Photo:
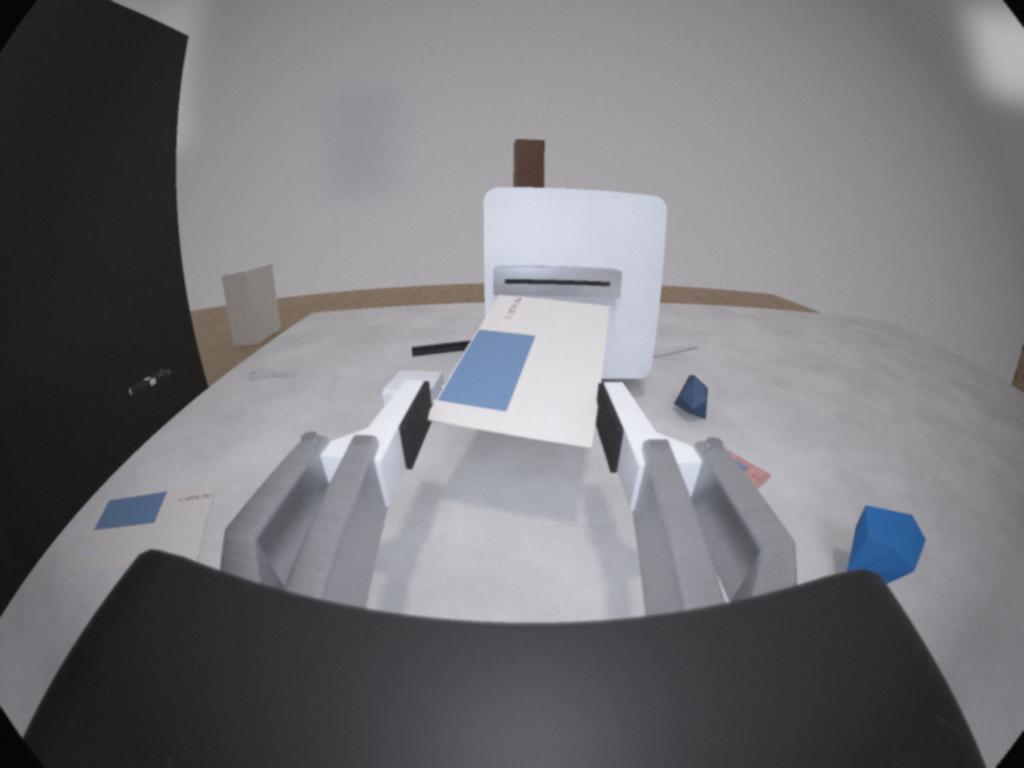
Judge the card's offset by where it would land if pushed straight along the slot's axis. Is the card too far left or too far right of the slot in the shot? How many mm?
Left, 3.7 mm
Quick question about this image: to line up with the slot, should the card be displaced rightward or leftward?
It should be displaced rightward.
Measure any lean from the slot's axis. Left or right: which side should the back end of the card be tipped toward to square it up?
Right
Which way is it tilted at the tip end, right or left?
right
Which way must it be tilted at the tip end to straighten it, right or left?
left
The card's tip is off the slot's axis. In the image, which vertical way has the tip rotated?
Up
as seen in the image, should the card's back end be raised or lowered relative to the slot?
it should be raised.
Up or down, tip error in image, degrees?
Up 17°
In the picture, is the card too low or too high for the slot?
It's too low in the picture.
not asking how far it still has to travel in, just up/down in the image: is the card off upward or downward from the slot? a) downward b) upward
a
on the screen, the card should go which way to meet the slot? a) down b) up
b
